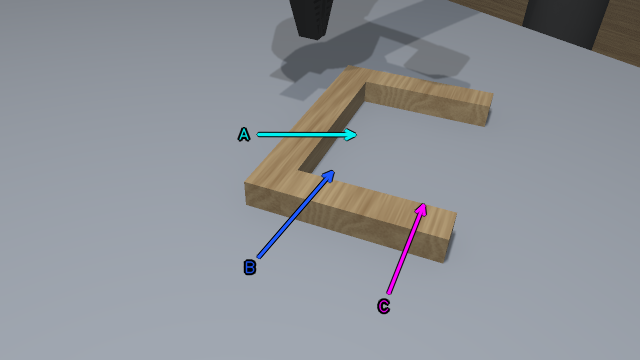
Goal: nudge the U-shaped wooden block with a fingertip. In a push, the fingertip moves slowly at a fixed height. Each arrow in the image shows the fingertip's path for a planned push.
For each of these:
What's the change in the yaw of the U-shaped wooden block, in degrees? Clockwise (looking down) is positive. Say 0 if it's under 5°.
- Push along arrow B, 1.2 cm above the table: 0
